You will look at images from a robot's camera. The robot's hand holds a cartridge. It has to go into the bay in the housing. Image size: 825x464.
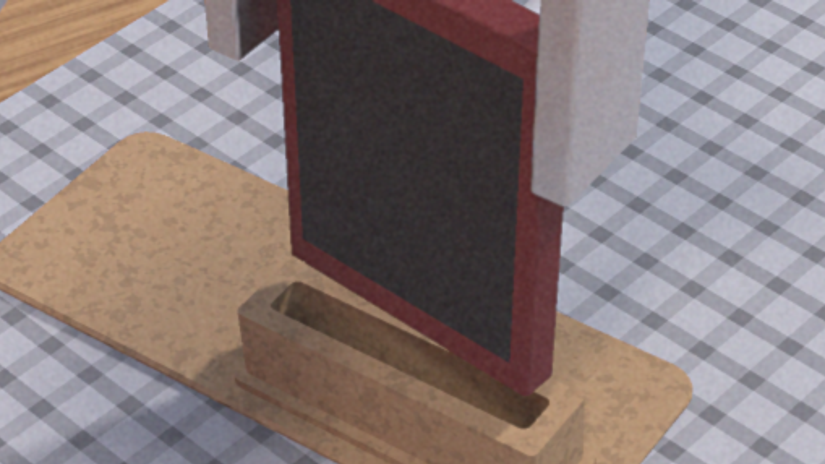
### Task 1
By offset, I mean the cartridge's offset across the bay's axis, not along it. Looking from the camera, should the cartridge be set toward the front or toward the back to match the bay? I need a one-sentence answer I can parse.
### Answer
It should be set toward the front.
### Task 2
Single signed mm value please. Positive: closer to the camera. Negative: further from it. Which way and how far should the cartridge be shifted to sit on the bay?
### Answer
1.5
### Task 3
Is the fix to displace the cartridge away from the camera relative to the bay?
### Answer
No
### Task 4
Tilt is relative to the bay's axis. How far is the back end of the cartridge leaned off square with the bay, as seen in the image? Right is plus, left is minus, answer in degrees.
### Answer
3°
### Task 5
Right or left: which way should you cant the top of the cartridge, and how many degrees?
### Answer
Left, 3 degrees
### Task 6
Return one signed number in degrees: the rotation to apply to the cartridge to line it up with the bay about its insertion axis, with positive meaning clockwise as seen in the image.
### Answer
-6
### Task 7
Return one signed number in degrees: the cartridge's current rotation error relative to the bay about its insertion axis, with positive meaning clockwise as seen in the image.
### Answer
6
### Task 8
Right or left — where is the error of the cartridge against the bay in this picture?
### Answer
Right
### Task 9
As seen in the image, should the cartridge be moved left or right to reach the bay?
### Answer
Left
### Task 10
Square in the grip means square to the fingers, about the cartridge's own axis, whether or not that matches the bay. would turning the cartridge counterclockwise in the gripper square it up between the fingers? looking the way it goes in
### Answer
yes
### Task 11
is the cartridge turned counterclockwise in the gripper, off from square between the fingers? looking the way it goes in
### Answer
no
